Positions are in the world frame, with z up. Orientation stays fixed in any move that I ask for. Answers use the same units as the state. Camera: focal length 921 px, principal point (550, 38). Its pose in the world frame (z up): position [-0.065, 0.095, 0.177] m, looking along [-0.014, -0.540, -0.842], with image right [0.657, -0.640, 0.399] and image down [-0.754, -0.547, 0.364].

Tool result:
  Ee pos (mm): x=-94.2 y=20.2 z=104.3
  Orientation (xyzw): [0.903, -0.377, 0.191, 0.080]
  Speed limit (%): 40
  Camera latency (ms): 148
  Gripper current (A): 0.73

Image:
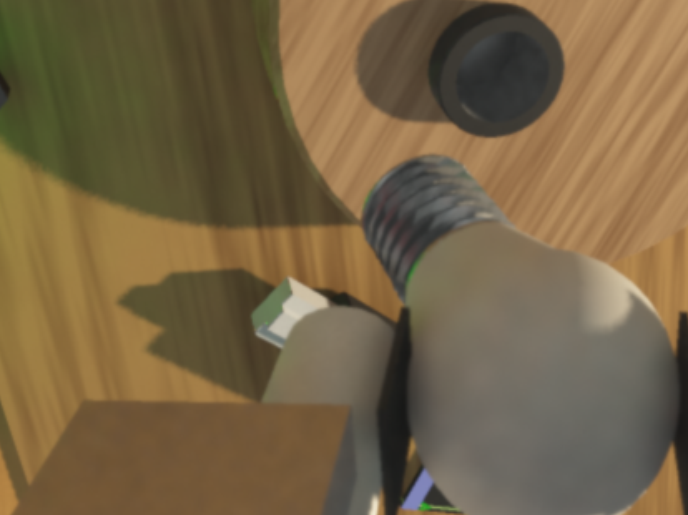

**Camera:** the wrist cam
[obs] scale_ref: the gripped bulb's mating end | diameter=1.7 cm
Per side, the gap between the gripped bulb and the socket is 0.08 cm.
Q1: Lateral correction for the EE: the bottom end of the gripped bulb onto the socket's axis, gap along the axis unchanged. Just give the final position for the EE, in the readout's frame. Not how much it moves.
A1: x=-76.8 y=-1.5 z=104.3
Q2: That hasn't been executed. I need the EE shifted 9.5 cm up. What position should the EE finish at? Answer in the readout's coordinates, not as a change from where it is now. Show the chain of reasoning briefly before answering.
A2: Now at x=-94.2 y=20.2 z=104.3
Move by x=0.0 y=0.0 z=95.0
x: -94.2 + 0.0 = -94.2
y: 20.2 + 0.0 = 20.2
z: 104.3 + 95.0 = 199.3
Answer: x=-94.2 y=20.2 z=199.3
